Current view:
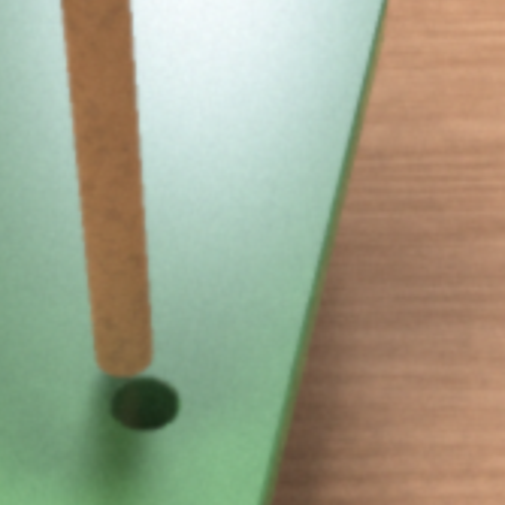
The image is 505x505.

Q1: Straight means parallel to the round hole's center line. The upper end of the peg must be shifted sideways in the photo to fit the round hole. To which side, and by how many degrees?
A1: Right, 3°
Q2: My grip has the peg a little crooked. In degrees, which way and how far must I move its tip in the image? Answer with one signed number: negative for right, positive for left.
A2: 3°
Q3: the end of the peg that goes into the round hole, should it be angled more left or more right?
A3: left
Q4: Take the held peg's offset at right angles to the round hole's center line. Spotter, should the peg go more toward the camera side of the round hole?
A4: Yes
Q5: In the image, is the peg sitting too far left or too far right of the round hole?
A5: Left
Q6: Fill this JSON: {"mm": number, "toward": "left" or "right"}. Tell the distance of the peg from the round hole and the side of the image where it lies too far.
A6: {"mm": 2, "toward": "left"}
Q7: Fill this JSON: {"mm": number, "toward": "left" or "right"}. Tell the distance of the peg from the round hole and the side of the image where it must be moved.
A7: {"mm": 2, "toward": "right"}
